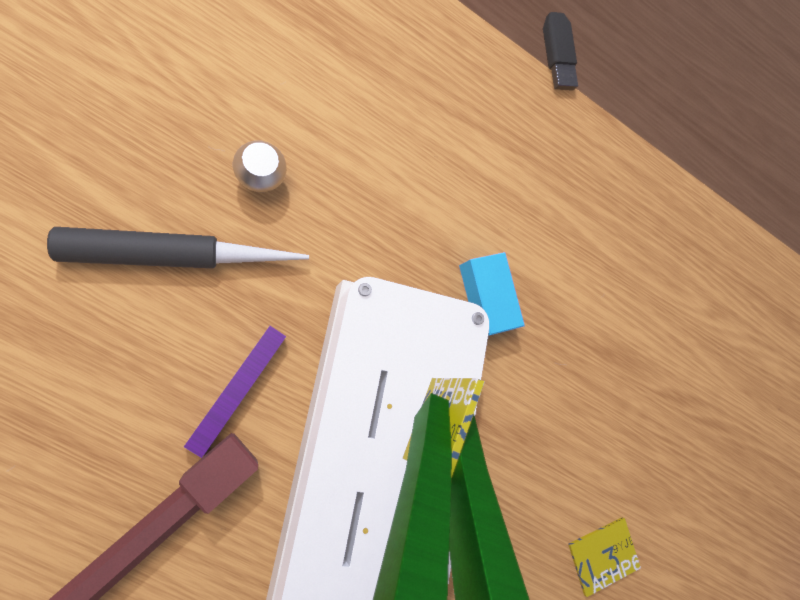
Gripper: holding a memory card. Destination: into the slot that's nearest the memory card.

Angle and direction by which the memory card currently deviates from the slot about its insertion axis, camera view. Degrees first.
10.5° clockwise

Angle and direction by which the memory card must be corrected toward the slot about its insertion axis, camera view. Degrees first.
10.5° counterclockwise

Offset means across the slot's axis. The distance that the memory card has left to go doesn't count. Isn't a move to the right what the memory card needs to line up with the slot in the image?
No

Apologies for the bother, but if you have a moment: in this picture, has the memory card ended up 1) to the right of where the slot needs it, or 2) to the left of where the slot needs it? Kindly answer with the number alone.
1

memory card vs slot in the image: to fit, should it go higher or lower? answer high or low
high

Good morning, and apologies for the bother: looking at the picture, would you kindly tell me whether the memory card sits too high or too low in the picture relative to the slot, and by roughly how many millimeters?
Too low, by 2.3 mm
